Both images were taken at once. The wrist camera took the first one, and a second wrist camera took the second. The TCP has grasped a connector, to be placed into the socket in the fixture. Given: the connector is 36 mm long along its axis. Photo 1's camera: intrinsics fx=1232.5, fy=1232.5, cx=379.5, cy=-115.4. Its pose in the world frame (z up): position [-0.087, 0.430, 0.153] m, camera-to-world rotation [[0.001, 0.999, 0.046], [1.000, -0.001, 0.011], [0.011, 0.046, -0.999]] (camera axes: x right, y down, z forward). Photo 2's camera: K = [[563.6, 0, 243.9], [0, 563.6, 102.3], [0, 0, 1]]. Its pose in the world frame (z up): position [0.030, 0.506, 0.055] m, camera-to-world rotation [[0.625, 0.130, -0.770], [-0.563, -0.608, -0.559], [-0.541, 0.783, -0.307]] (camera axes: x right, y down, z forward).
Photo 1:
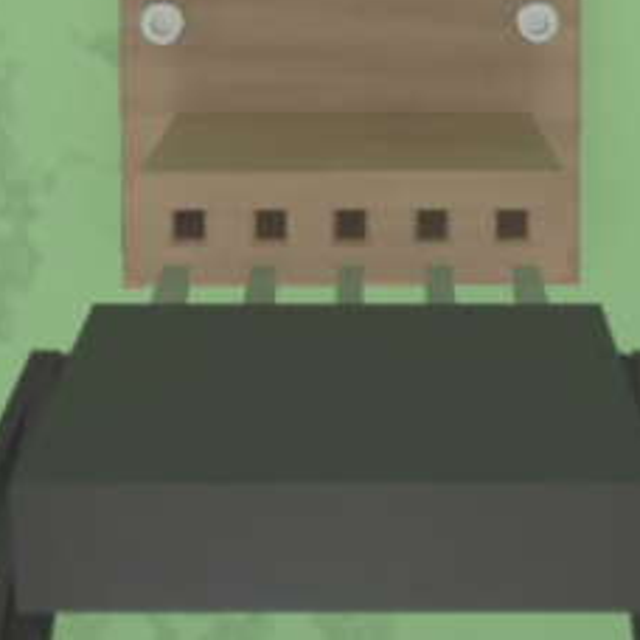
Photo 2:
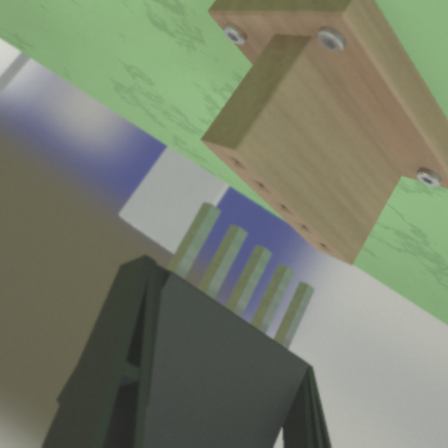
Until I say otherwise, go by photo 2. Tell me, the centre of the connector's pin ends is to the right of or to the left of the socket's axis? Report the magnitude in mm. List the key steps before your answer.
Leading end at (263, 249), socket at (281, 207)
Gap along the axis ≈ 8.7 mm
Pushed straight in, it lands at (288, 209)
Its miss has a component of 6.9 px to the right
Scale that way ≈ 5.27 px/mm
Offset = 6.9 / 5.27 = 1.3 mm
So: 1.3 mm right
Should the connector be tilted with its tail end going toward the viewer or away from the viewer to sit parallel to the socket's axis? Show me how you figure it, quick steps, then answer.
If it were straight, the connector would be seen about 83° from end-on
It's seen about 79° from end-on
Its tail end leans 83 - 79 = 4° toward the viewer, so its leading end points away from the viewer
So: Away
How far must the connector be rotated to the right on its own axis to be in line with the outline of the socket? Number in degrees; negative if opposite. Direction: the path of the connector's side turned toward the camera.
0
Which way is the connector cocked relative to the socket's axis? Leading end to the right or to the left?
Left
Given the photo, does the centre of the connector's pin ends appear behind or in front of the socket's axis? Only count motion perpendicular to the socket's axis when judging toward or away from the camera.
In front
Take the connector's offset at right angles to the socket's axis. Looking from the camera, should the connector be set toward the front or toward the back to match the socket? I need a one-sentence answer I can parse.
It should be set toward the back.
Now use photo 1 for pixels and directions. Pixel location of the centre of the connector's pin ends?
(351, 277)
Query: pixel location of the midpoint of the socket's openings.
(351, 226)
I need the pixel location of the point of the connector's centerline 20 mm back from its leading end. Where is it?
(344, 402)
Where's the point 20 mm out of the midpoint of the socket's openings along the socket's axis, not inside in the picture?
(348, 304)
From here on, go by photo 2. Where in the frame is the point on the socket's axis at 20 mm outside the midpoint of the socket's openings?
(224, 299)
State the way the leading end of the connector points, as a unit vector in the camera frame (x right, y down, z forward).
[0.46, -0.80, 0.39]
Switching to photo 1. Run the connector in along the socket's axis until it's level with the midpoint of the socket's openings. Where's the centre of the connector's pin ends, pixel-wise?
(352, 245)
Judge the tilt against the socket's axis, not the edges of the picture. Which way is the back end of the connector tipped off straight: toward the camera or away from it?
The back end is tipped away from the camera.
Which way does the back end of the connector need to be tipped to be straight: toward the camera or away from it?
The back end needs to be tipped toward the camera.
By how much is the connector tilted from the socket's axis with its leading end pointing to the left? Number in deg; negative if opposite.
0
